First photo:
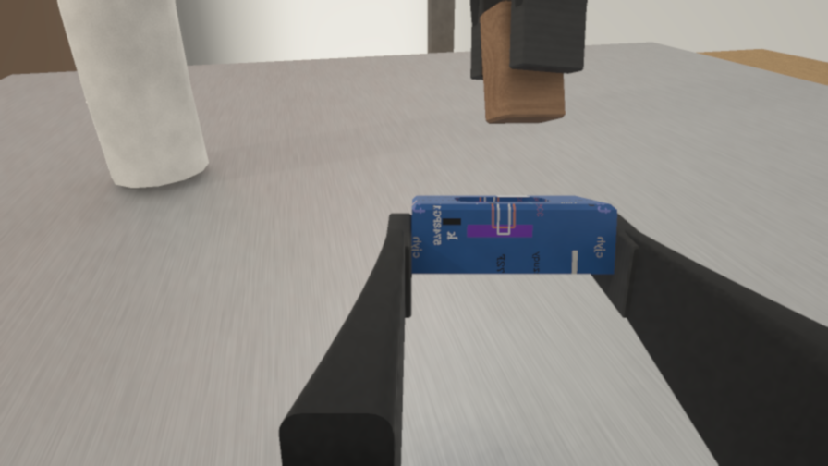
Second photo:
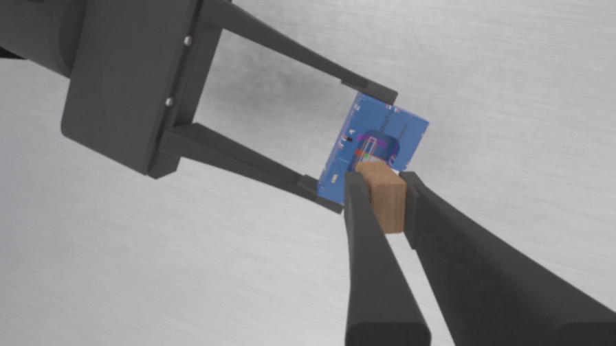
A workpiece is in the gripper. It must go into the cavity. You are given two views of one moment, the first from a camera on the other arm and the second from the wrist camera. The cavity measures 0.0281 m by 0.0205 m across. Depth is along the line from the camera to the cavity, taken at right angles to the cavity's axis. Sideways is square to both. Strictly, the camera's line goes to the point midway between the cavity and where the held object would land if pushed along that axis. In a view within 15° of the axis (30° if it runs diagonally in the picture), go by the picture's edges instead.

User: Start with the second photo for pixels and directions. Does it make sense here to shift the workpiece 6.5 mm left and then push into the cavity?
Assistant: Not yet. That move goes the wrong way. Swing the workpiece's rear end 5 deg left, pivoting on its leading end. Turn it 23 deg clockwise, as seen from its rear end. Shift the workpiece 6.5 mm right. Then slide it straight in.
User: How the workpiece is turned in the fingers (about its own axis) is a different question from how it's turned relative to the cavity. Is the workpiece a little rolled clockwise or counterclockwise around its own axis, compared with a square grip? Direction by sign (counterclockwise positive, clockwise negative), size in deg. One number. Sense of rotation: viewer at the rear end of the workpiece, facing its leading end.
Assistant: 0
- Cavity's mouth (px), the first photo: (500, 199)
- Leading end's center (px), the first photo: (525, 120)
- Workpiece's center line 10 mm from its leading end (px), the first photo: (523, 86)
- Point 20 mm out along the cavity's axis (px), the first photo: (502, 133)
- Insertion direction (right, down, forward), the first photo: [0.00, 0.99, 0.14]
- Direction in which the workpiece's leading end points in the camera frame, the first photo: [0.06, 1.00, 0.07]
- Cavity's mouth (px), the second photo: (373, 159)
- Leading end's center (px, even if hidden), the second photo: (369, 183)
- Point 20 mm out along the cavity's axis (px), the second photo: (379, 171)
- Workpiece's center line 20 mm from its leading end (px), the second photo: (381, 198)
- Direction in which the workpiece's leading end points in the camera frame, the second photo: [-0.08, -0.27, 0.96]
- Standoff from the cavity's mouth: 23.5 mm
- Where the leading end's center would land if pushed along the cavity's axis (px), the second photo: (363, 168)
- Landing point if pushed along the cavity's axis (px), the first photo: (522, 200)
